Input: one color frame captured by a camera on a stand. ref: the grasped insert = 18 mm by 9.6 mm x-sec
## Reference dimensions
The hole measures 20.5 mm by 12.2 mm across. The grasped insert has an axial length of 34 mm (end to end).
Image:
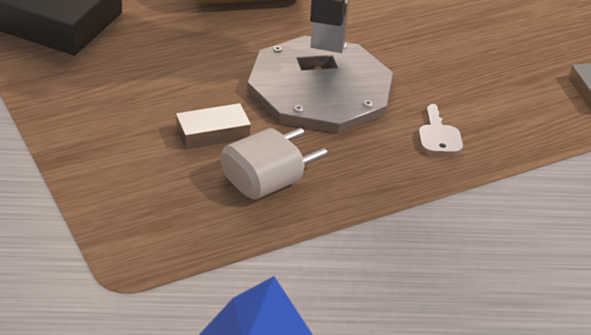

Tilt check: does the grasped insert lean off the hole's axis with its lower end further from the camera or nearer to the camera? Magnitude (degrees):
6 deg further

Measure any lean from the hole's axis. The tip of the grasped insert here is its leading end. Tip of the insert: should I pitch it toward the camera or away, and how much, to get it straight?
Toward, 6°

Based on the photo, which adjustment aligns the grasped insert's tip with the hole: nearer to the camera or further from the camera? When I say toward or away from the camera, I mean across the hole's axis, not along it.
Nearer

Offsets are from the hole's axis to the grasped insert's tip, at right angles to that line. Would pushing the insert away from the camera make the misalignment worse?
Yes

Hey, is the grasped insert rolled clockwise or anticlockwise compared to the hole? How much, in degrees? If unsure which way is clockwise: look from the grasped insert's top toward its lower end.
24 deg clockwise

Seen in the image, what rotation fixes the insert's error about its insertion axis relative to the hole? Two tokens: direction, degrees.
anticlockwise 24

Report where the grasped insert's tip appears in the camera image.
(327, 45)

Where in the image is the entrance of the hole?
(317, 62)

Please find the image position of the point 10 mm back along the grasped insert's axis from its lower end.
(329, 31)

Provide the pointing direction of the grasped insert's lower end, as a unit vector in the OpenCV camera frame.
[-0.04, 0.69, 0.72]

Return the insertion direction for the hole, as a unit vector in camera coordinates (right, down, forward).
[-0.07, 0.76, 0.64]

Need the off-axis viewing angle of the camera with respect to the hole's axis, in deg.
56

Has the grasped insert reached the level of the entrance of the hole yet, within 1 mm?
No

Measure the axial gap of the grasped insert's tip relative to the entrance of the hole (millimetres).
9

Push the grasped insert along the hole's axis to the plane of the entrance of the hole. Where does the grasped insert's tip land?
(326, 58)

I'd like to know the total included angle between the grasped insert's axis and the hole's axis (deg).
6
